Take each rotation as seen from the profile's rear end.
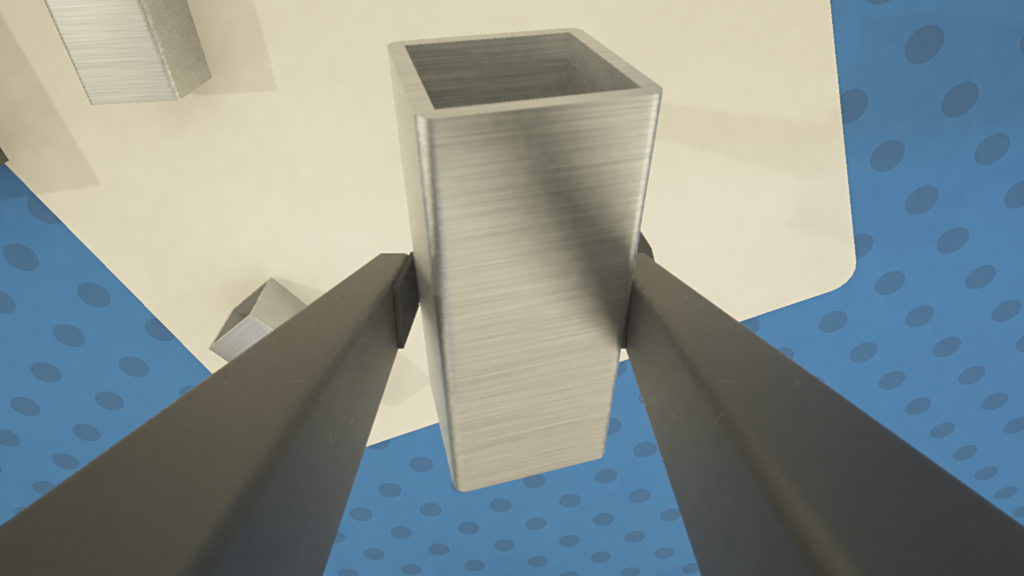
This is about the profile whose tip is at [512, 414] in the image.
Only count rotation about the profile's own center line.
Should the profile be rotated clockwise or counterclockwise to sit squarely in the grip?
clockwise
